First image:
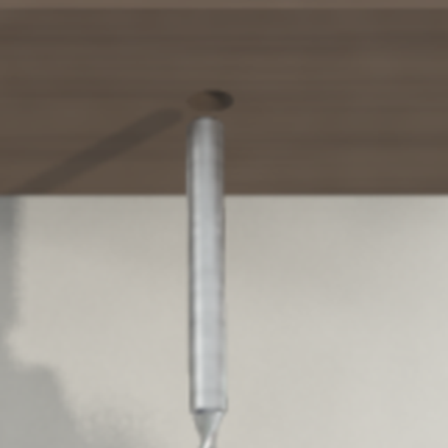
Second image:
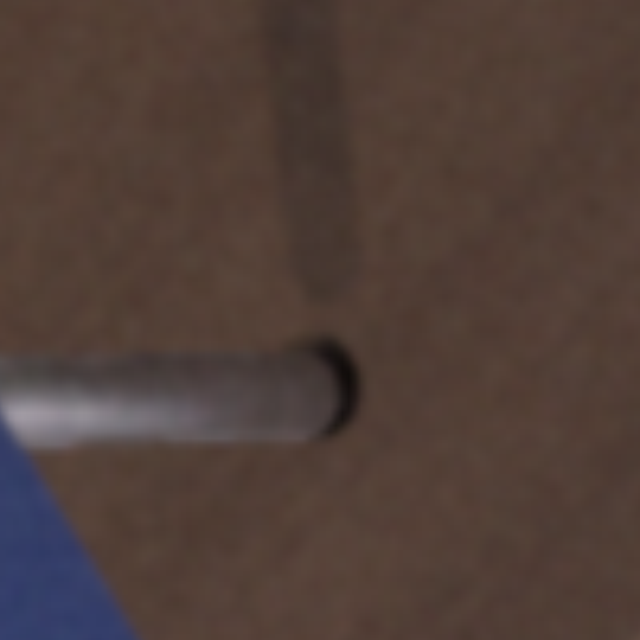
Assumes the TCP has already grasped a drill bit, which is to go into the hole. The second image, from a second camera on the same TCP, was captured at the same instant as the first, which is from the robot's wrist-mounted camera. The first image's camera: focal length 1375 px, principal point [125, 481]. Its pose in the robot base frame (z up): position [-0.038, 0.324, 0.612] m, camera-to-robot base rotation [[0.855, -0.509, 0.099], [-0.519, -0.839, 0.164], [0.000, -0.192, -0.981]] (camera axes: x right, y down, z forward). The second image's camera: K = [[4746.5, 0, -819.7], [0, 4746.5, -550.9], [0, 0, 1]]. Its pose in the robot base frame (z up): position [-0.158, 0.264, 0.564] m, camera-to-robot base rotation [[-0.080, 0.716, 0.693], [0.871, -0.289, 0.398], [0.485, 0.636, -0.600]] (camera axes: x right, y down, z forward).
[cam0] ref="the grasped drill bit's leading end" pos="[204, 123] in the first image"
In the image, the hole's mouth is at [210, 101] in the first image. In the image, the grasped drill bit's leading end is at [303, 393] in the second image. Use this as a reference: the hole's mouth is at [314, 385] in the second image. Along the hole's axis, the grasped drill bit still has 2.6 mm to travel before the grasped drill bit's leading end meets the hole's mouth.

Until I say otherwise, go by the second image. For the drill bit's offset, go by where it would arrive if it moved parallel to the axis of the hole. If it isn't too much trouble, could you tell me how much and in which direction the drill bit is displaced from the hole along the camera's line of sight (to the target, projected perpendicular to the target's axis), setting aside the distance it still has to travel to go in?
1 mm toward the camera
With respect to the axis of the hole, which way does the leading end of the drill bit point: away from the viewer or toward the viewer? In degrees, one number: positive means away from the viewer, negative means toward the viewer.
0.0
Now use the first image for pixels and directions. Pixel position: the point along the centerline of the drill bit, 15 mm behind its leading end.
[206, 279]
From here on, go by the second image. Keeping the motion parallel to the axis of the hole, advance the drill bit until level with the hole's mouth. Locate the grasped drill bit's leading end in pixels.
[338, 393]
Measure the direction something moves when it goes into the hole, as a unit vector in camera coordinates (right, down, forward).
[0.70, 0.12, 0.70]
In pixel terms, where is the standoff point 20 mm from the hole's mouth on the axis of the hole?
[31, 392]
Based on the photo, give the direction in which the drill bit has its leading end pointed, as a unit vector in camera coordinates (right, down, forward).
[0.70, 0.12, 0.70]
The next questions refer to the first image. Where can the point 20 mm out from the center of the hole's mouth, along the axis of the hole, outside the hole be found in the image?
[213, 308]
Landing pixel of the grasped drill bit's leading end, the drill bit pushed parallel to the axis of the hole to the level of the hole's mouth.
[204, 96]
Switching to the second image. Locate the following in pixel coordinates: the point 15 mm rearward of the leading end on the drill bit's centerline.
[91, 399]
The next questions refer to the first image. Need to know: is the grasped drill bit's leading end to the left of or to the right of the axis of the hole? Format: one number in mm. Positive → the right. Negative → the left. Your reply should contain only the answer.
-1
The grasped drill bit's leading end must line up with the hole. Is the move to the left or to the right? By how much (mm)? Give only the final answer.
1 mm right
